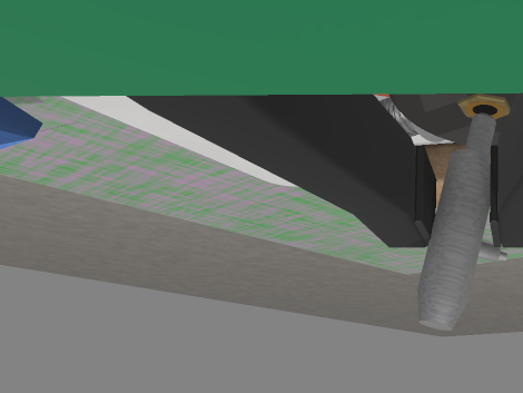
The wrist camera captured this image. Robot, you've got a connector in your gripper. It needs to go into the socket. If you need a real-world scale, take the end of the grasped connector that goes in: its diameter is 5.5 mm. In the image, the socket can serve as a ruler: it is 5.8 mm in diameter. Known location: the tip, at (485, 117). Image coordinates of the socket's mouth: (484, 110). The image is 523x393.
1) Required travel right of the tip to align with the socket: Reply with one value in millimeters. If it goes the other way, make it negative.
-0.1
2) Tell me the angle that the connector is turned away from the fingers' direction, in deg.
85°
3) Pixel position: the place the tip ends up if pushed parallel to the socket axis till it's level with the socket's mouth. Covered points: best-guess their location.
(485, 110)
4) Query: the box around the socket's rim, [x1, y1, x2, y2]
[472, 104, 497, 115]
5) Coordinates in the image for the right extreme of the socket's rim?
(497, 110)
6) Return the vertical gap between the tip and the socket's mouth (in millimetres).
1.8 mm
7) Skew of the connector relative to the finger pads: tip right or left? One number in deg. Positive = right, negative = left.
11
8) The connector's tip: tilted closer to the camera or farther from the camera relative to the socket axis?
Farther
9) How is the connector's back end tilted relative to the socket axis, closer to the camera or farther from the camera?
Closer
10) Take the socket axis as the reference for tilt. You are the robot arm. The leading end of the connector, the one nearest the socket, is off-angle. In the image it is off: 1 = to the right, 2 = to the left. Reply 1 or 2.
1
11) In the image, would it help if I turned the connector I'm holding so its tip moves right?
No
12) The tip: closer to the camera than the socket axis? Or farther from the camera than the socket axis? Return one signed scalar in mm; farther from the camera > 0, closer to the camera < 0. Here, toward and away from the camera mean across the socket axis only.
0.0
